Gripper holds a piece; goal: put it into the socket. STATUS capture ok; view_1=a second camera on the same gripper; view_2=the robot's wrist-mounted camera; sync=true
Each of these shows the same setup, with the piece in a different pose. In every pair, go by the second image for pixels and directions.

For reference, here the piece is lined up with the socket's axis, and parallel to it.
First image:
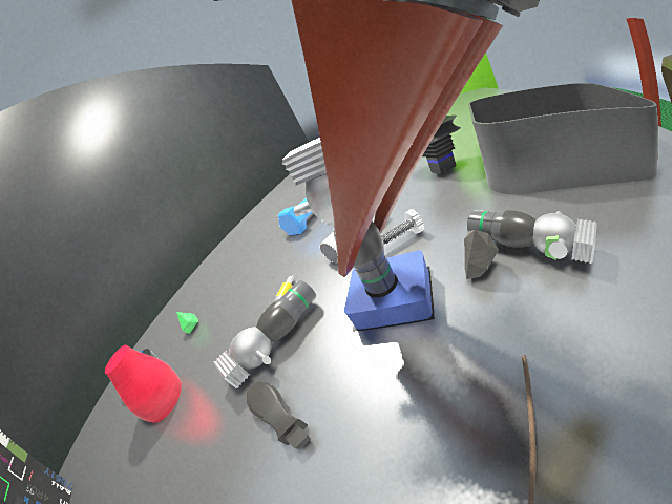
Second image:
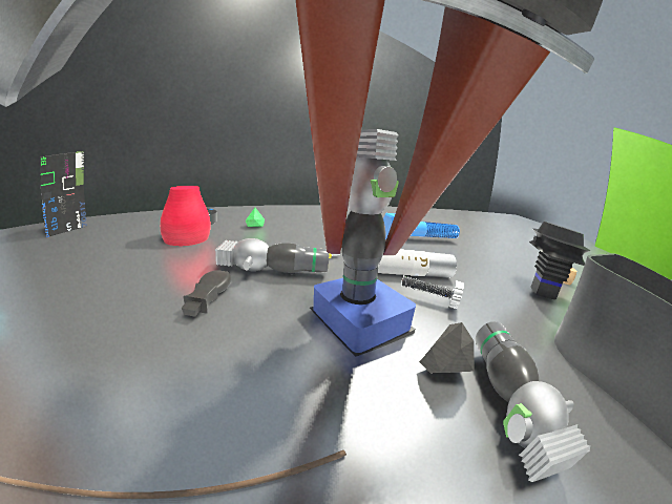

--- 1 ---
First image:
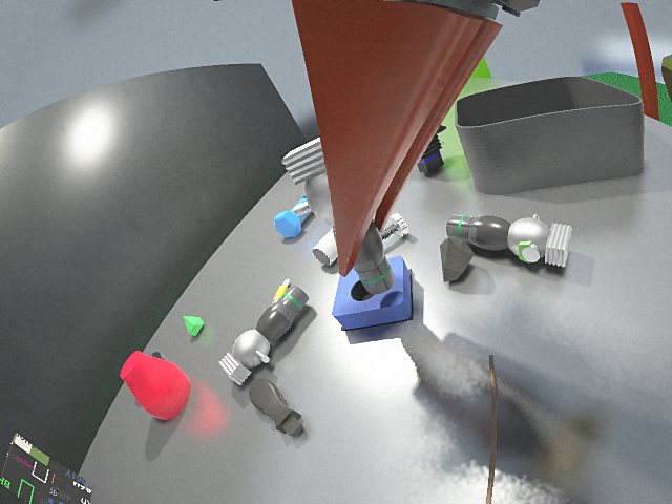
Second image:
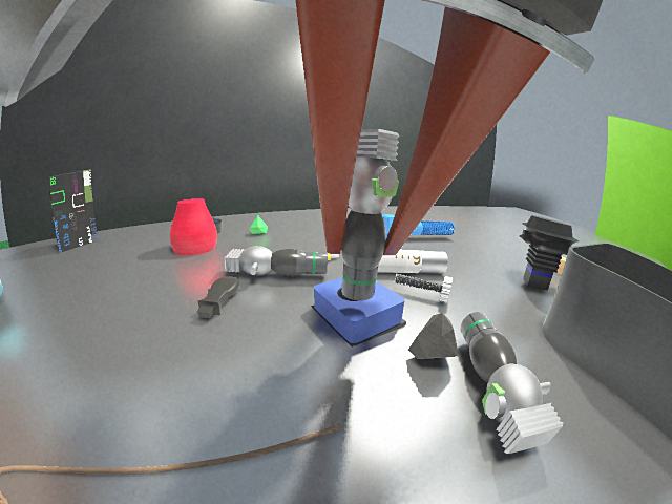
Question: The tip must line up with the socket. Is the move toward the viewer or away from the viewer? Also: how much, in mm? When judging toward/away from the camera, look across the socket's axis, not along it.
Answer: Away, 16 mm
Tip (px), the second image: [357, 292]
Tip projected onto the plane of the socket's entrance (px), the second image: [357, 307]

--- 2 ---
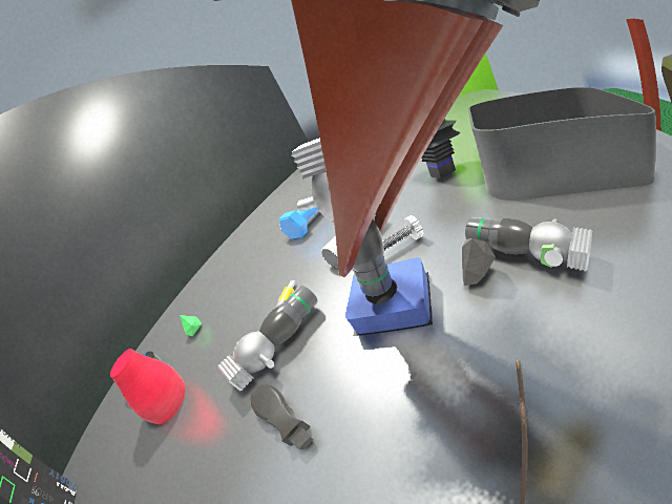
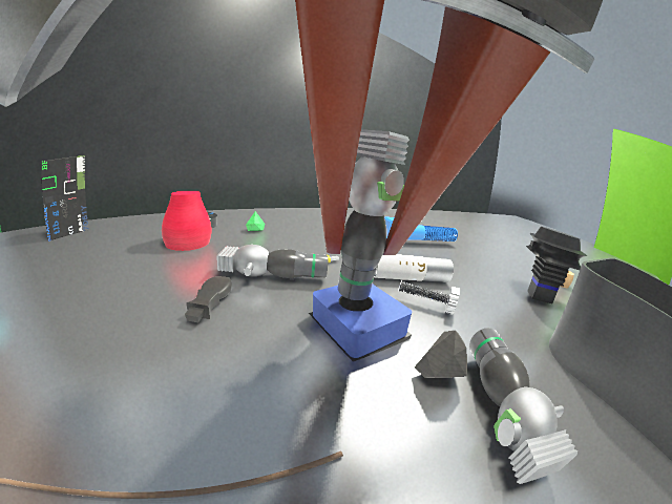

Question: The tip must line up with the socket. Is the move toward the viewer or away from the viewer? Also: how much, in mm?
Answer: Away, 2 mm
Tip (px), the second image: [353, 291]
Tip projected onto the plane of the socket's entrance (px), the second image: [352, 303]

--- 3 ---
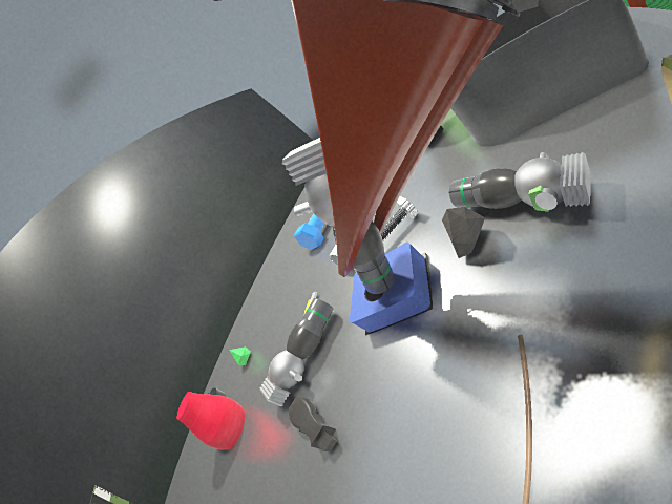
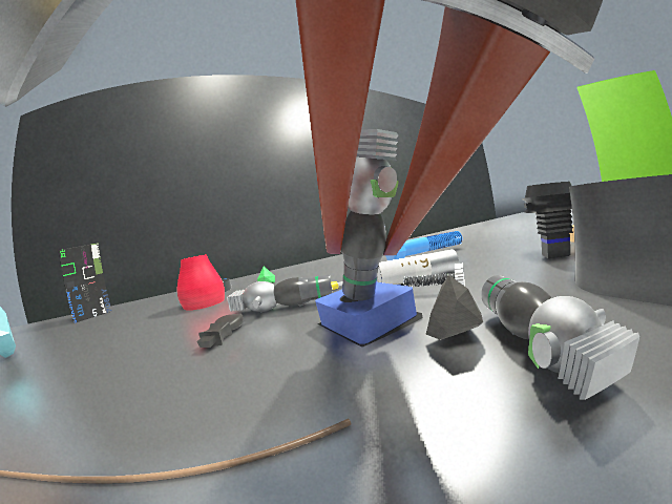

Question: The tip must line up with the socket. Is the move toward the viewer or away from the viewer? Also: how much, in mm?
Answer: Away, 5 mm
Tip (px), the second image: [358, 292]
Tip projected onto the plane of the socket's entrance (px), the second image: [359, 297]

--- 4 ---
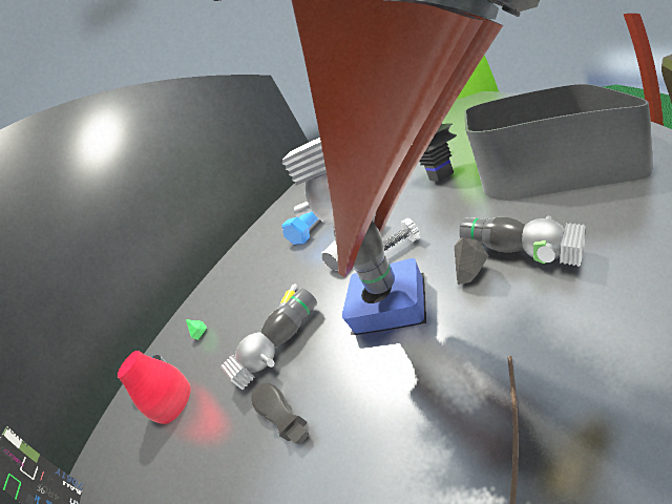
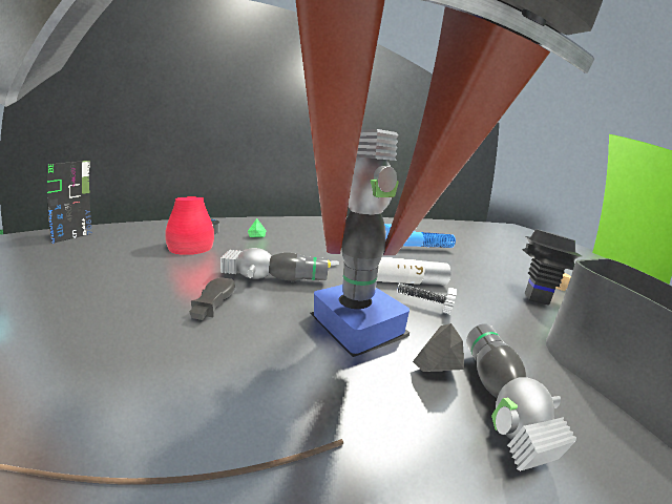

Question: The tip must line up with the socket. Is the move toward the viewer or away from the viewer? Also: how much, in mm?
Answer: Away, 7 mm
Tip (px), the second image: [358, 292]
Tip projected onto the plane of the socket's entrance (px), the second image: [357, 306]
